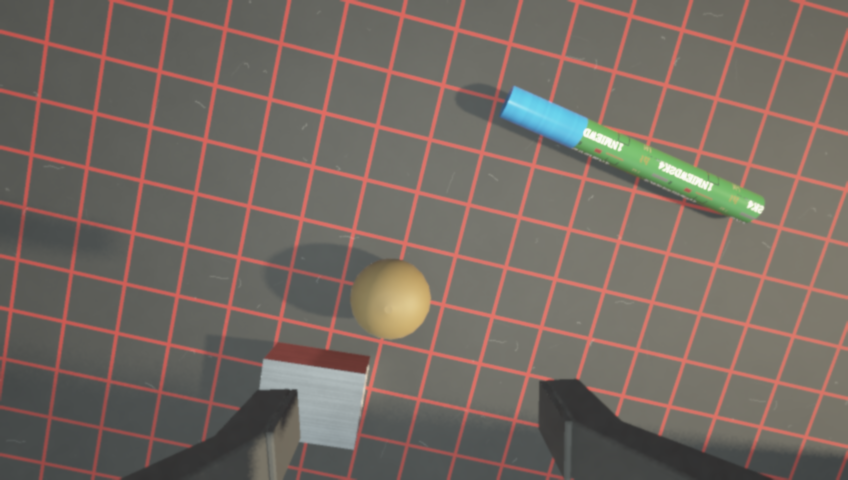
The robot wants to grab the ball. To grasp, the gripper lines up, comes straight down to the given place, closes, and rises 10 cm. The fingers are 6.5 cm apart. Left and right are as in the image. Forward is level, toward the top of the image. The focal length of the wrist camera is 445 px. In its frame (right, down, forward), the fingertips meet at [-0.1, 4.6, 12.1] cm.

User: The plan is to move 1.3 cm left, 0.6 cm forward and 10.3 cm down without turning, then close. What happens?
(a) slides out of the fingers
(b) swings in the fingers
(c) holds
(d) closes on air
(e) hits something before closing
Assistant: c
